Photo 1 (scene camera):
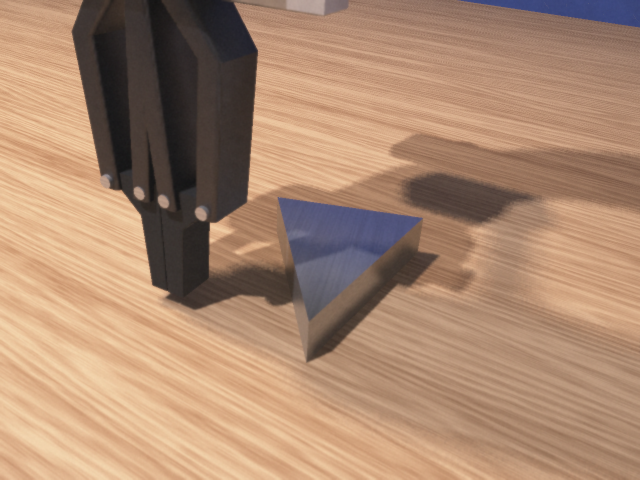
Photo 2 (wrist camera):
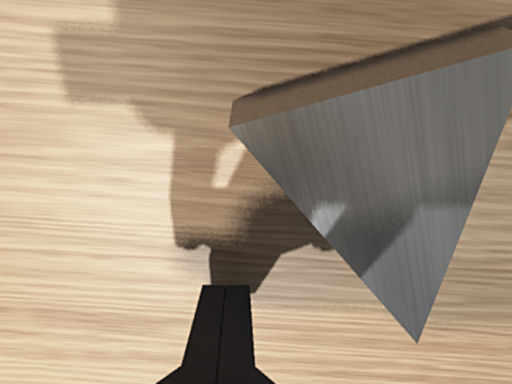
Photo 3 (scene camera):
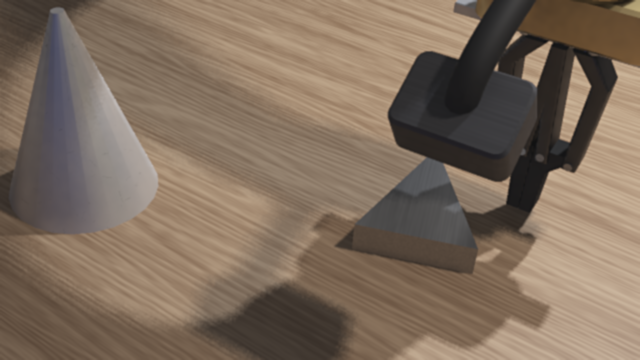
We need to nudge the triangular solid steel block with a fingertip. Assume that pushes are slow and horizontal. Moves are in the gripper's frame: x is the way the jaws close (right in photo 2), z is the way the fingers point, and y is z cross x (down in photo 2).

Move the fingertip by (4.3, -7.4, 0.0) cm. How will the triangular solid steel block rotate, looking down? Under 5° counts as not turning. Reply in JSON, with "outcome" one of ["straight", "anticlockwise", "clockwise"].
{"outcome": "clockwise"}

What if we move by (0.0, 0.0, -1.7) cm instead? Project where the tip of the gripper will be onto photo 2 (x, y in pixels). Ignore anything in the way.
(222, 347)

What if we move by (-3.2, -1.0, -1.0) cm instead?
(108, 303)

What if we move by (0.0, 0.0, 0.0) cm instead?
(226, 304)

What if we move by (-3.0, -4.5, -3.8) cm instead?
(43, 274)

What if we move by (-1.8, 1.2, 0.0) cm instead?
(173, 329)
